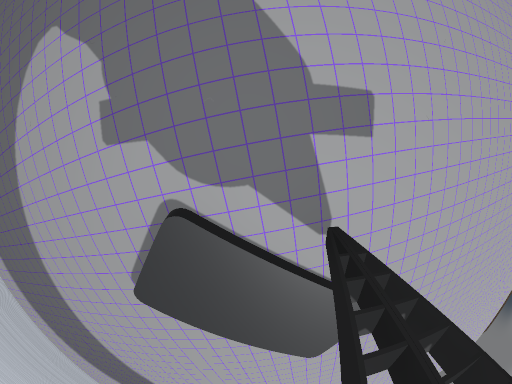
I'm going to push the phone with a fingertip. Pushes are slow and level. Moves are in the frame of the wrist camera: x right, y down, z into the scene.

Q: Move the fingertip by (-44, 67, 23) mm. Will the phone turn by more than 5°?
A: No.
